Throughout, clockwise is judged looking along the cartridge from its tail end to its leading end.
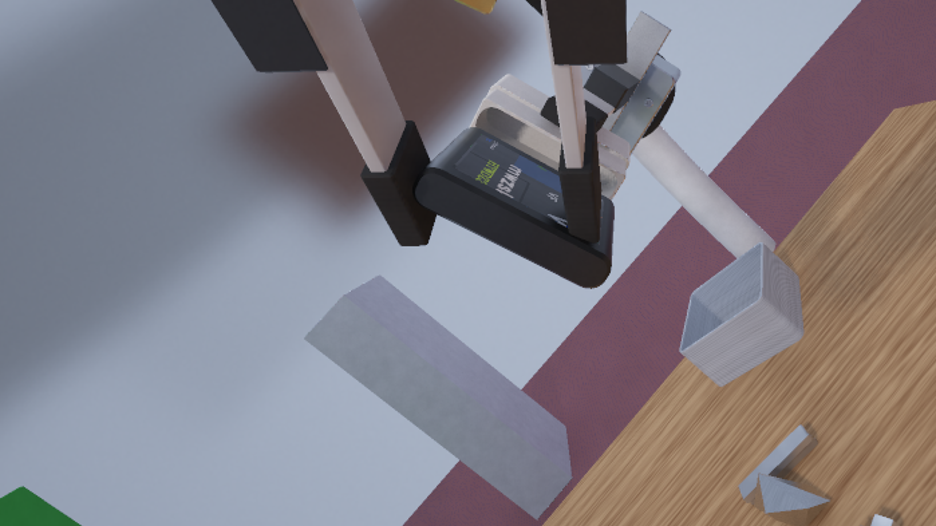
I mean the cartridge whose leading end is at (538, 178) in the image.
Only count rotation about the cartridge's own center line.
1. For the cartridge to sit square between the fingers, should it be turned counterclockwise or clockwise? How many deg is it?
Counterclockwise, 32°
